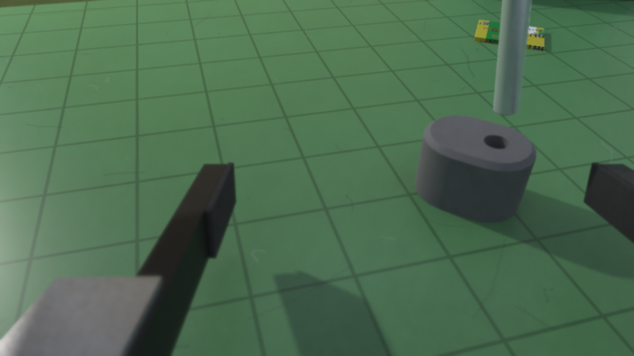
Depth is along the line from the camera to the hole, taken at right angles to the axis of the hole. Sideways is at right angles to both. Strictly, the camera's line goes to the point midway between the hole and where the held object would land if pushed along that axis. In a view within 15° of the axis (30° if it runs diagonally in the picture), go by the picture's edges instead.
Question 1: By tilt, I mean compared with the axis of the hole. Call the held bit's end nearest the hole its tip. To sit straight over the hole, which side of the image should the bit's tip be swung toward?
Left

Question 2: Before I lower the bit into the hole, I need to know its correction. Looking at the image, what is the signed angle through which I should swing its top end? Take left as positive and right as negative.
-9°

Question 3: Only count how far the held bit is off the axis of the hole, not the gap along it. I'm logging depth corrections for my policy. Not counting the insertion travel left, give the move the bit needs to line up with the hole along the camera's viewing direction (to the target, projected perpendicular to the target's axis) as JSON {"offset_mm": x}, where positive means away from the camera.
{"offset_mm": 1.0}
